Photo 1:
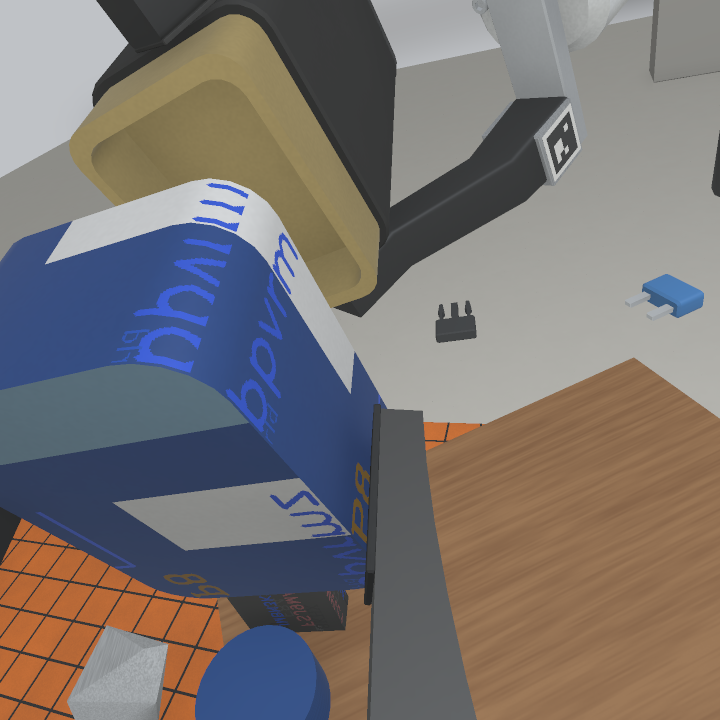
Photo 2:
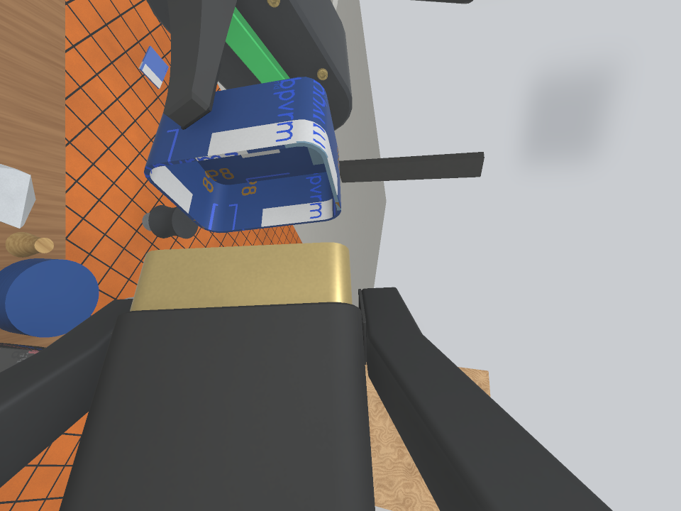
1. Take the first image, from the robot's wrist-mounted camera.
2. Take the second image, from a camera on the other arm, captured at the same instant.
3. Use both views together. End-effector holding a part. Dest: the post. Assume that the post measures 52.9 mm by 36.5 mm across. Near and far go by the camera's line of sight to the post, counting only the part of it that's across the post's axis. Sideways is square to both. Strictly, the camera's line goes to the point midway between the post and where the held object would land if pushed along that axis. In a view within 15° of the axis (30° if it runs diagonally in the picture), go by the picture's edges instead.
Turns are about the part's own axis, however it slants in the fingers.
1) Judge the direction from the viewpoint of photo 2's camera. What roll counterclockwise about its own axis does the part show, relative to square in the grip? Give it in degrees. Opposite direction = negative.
-21
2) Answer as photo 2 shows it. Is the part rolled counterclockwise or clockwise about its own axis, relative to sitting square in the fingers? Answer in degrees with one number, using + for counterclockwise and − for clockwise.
-21
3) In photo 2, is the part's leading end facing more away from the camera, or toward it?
toward
